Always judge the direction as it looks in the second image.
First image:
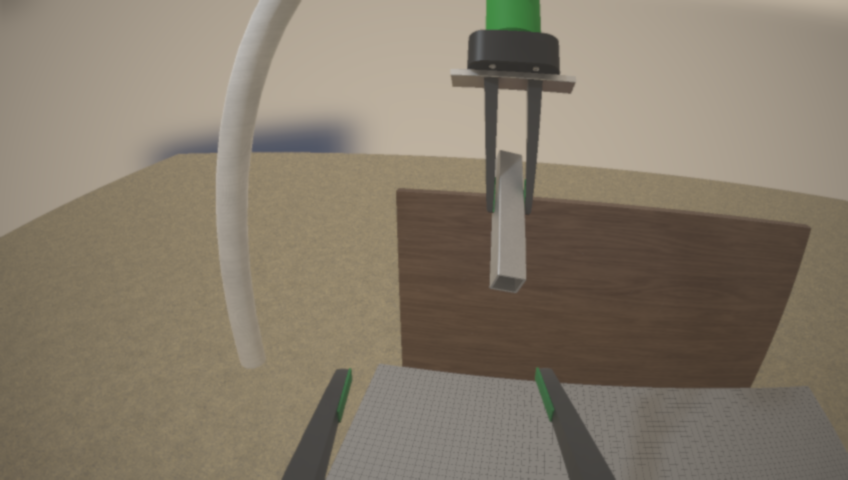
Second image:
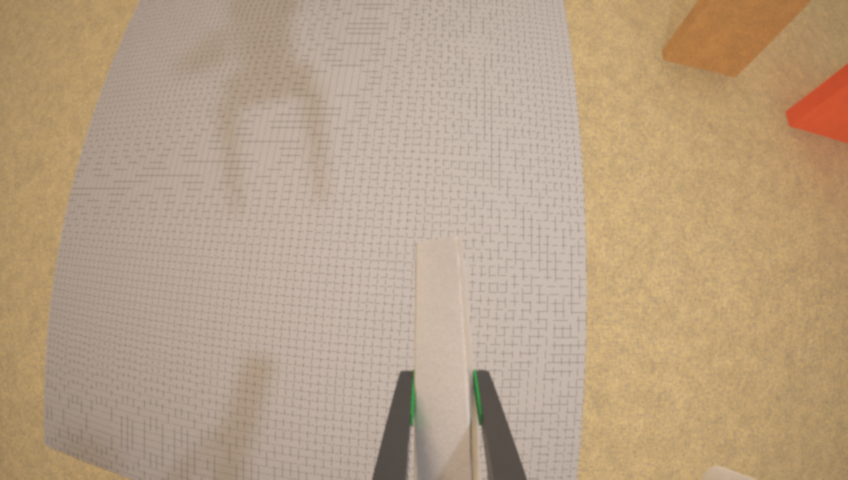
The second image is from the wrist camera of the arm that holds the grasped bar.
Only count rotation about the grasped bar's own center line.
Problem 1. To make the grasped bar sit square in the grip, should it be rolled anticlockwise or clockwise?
Clockwise

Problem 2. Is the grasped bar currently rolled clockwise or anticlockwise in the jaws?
Anticlockwise
